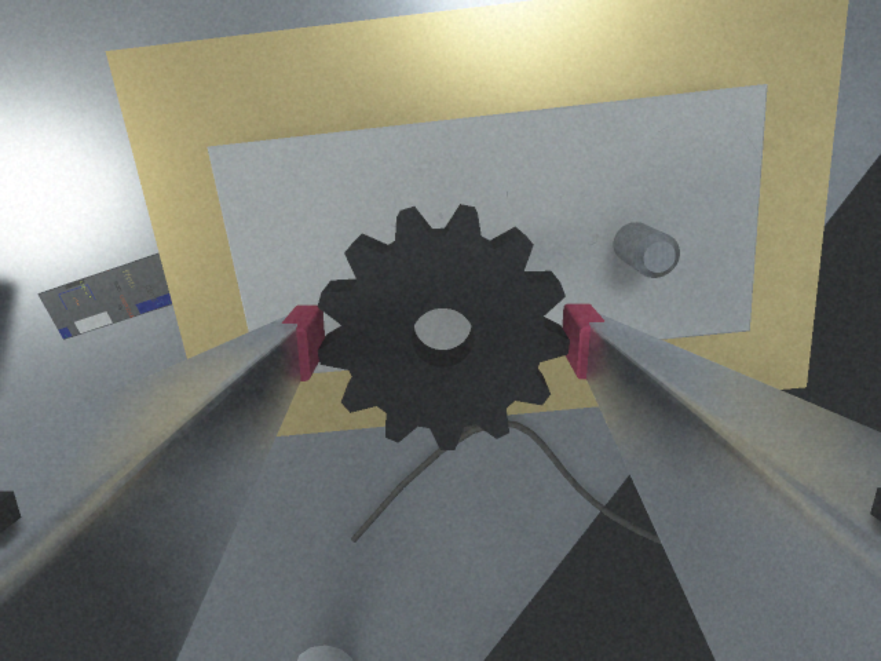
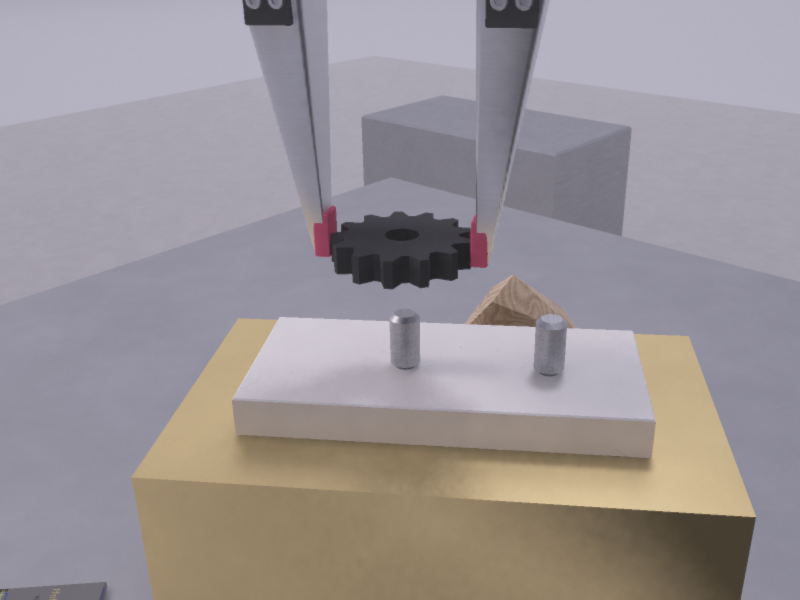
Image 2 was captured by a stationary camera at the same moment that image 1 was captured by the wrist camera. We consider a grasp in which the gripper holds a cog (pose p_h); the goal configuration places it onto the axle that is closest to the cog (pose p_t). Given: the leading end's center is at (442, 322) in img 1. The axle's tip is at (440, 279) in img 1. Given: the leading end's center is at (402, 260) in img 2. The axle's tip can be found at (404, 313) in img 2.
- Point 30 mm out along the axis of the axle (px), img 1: (440, 311)
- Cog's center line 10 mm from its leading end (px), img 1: (442, 336)
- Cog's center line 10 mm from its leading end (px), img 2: (401, 237)
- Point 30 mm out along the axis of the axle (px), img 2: (403, 245)
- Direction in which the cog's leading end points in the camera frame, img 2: [0.02, 0.91, 0.42]
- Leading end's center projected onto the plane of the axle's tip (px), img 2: (403, 317)
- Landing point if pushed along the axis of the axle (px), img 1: (442, 294)
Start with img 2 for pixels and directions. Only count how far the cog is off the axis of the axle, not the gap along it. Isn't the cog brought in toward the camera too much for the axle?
Yes
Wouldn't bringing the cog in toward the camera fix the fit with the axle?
No
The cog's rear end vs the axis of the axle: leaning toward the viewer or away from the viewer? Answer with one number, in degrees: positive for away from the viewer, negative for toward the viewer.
0
